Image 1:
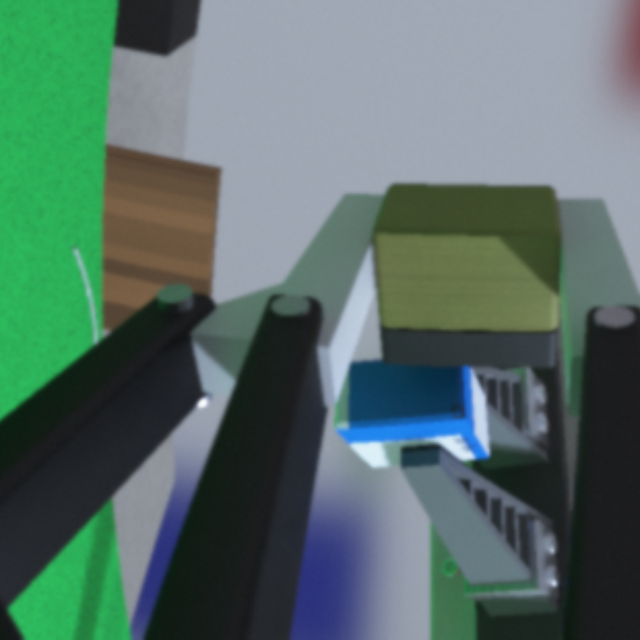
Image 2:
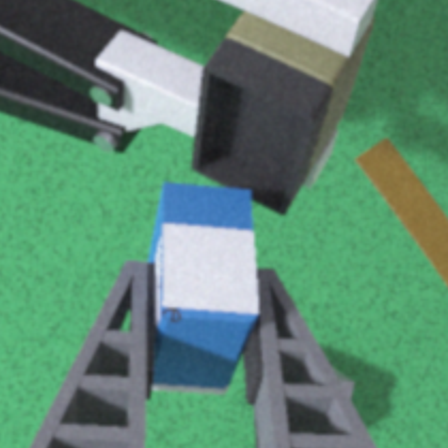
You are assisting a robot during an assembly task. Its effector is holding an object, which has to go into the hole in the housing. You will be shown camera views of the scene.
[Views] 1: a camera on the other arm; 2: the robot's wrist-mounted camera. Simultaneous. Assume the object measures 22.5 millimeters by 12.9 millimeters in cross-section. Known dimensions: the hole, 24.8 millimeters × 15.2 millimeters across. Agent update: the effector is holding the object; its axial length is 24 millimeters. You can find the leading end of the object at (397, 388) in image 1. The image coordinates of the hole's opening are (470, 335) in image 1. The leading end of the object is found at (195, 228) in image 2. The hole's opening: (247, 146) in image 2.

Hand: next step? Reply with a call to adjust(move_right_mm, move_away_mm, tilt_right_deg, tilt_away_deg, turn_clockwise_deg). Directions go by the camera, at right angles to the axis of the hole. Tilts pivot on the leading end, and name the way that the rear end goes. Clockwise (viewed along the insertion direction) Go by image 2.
adjust(-0.2, -12.6, -26, 16, -3)
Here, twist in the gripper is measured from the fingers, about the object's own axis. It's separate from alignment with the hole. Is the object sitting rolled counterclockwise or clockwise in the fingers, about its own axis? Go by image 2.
Clockwise
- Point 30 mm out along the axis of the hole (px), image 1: (473, 464)
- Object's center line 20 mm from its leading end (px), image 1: (425, 427)
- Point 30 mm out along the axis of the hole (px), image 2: (145, 301)
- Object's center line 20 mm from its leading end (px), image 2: (197, 337)
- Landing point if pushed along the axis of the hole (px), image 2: (224, 183)
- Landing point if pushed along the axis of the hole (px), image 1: (393, 341)
